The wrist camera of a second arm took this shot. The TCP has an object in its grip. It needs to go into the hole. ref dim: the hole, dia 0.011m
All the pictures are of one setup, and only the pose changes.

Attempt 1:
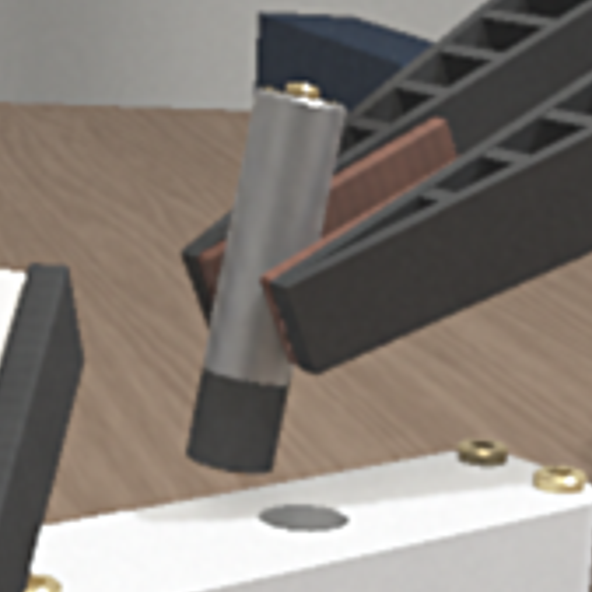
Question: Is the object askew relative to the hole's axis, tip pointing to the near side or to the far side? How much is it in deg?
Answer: near side, 5.7°
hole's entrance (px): (304, 518)
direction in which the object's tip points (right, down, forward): [-0.21, 0.97, 0.14]

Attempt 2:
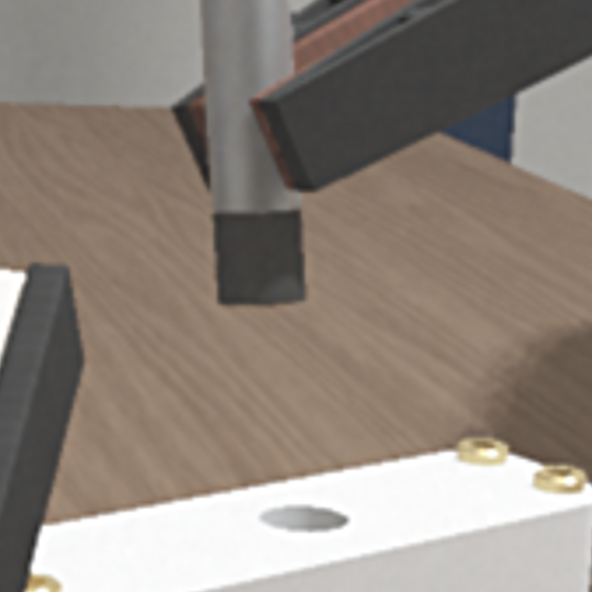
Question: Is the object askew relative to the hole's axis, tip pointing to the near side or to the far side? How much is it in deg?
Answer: near side, 7.7°
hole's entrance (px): (304, 518)
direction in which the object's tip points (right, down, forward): [0.04, 0.99, 0.13]

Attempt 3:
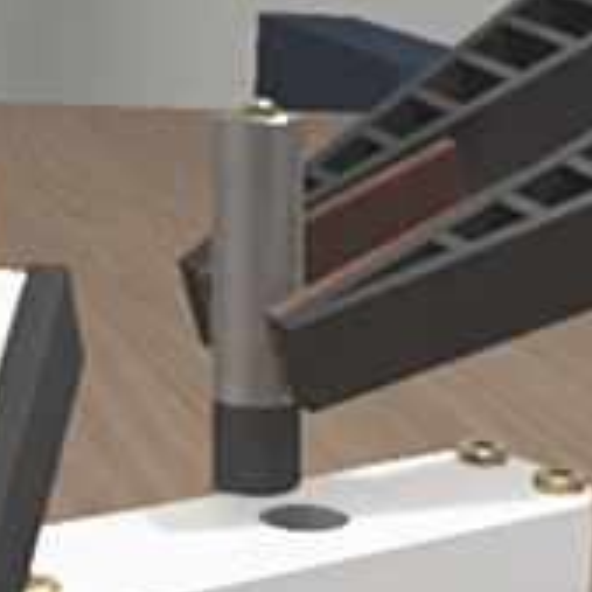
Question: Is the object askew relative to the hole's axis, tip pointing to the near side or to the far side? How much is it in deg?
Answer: near side, 2.5°
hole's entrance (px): (304, 518)
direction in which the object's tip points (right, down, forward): [-0.03, 0.98, 0.21]

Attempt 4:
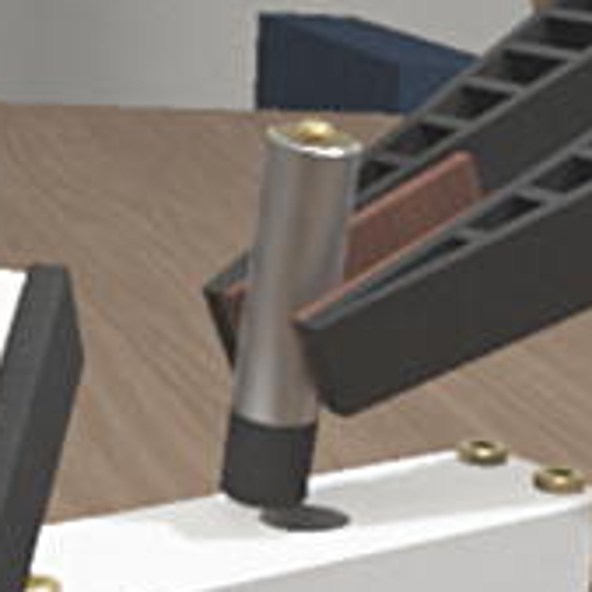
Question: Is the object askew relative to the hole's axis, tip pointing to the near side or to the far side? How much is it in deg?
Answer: far side, 7.4°
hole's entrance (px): (304, 518)
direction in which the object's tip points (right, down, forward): [-0.18, 0.92, 0.36]

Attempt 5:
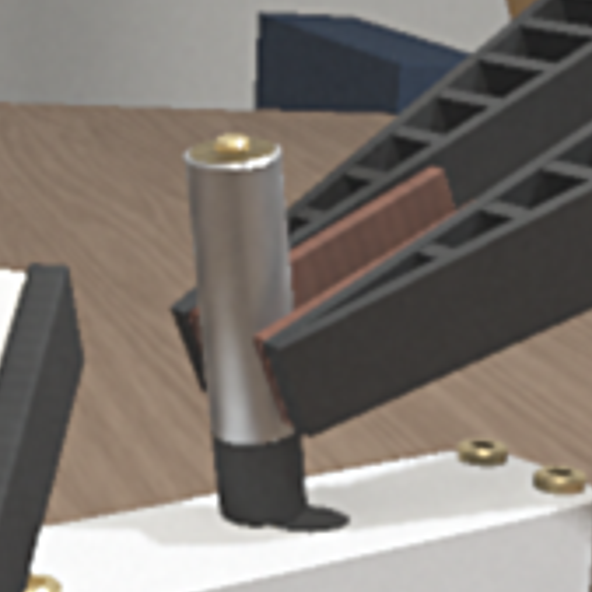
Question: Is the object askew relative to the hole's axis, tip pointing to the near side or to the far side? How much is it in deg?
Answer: far side, 9.2°
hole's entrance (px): (304, 518)
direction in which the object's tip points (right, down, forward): [0.02, 0.91, 0.41]

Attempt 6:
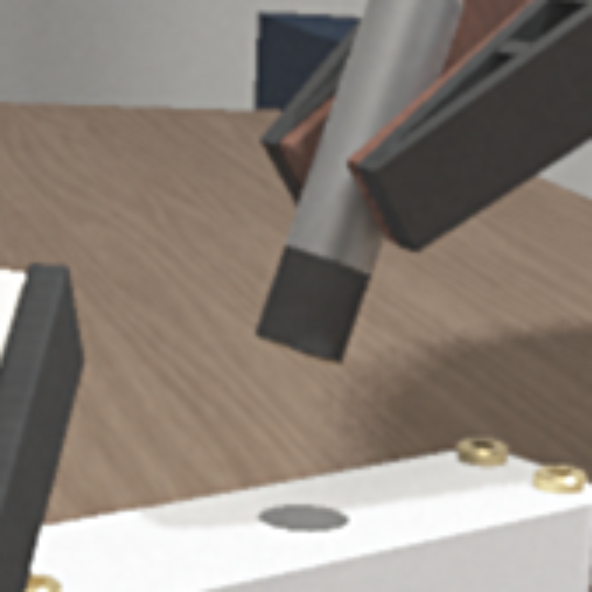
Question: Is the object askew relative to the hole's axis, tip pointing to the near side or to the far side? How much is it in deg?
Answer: near side, 13.1°
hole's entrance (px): (304, 518)
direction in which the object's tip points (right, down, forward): [-0.32, 0.95, 0.00]
